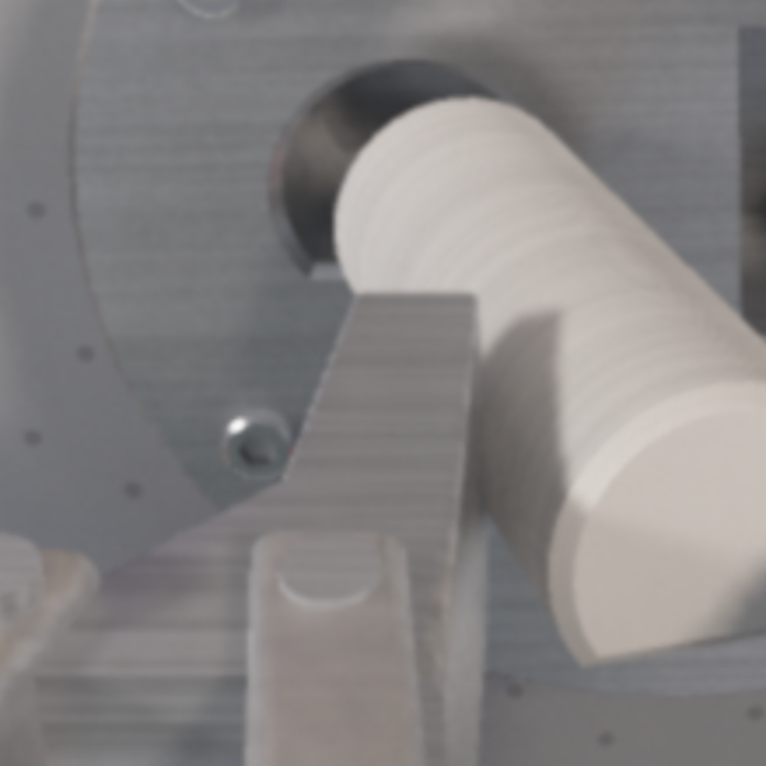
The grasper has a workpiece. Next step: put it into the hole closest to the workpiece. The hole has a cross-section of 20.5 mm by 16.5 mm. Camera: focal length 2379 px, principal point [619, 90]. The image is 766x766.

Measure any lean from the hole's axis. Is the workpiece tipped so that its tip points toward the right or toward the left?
Its tip points toward the left.
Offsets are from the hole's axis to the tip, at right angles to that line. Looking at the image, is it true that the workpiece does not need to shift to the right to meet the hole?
Yes
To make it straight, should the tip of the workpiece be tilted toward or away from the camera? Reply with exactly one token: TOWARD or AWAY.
TOWARD
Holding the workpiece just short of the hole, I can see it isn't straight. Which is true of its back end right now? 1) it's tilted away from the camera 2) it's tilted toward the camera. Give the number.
2
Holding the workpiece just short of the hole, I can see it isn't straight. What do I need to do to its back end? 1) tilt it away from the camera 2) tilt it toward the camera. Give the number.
1
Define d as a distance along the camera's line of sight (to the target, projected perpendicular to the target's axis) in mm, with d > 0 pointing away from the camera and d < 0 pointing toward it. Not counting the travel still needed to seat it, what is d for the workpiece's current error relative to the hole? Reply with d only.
-2
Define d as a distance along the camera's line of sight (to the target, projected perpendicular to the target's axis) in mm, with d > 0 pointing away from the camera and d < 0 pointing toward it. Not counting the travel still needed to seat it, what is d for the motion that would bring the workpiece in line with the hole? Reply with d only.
2
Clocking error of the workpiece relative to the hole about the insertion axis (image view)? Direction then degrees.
CW 2 deg
